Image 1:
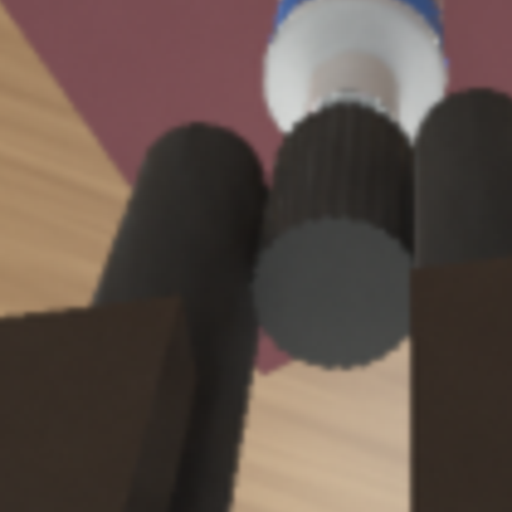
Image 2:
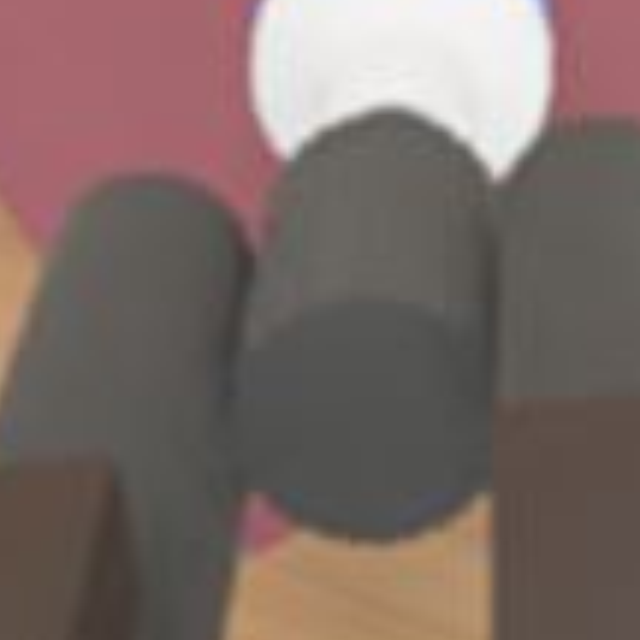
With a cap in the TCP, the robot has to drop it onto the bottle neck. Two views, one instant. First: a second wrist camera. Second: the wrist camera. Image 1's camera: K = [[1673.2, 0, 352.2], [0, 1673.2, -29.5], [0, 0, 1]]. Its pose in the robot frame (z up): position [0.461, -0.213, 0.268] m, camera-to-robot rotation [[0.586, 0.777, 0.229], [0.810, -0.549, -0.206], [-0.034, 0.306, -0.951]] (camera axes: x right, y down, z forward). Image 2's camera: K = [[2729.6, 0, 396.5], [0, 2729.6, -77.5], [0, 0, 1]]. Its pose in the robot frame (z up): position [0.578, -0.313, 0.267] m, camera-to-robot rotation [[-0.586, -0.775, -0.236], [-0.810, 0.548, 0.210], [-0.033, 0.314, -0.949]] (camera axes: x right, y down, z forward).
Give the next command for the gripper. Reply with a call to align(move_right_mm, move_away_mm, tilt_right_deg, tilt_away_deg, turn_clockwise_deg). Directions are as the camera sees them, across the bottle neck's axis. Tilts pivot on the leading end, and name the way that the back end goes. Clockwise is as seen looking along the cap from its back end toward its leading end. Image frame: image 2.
align(0.1, 0.0, 0, 0, 0)
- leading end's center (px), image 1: (347, 171)
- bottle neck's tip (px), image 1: (349, 136)
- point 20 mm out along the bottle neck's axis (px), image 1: (343, 213)
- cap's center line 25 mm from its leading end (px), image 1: (337, 281)
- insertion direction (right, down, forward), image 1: [0.03, -0.31, 0.95]
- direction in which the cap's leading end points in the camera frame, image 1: [0.03, -0.31, 0.95]
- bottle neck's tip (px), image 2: (392, 164)
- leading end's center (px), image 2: (386, 221)
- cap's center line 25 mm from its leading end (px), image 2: (370, 400)
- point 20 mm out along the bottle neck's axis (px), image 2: (381, 290)
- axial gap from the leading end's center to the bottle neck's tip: 9.5 mm
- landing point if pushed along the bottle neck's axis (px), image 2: (391, 164)
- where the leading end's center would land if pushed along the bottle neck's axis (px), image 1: (350, 136)
